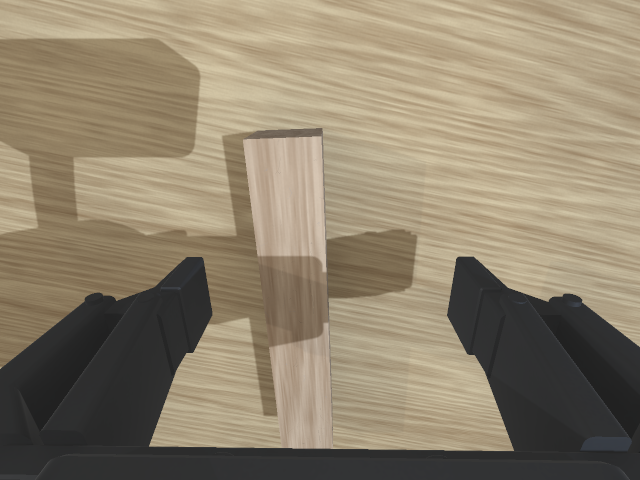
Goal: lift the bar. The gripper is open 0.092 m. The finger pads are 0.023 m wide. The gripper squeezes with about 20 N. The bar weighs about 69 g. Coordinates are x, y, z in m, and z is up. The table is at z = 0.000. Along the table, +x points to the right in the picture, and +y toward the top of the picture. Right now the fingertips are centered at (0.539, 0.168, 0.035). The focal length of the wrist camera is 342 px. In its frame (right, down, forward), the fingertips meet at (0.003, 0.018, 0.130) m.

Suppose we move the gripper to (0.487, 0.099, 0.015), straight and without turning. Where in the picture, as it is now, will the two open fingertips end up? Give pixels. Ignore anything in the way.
(138, 378) and (315, 380)

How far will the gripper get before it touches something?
About 0.075 m
